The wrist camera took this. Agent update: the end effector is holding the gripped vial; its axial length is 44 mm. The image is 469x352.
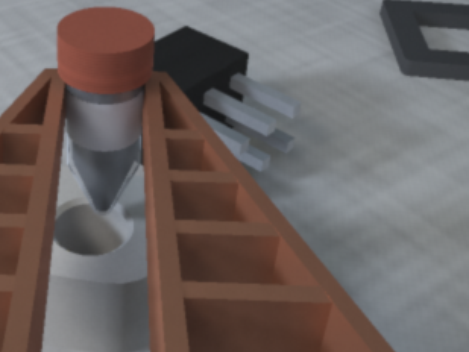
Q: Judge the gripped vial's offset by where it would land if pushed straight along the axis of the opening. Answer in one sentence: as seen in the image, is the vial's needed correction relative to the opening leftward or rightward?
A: Its needed correction is leftward.
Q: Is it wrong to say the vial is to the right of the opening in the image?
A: No
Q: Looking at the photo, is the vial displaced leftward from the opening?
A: No
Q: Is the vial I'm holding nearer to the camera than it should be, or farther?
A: It's farther than it should be.
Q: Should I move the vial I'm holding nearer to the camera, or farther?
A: I should move it nearer.
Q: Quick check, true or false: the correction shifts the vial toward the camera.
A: True
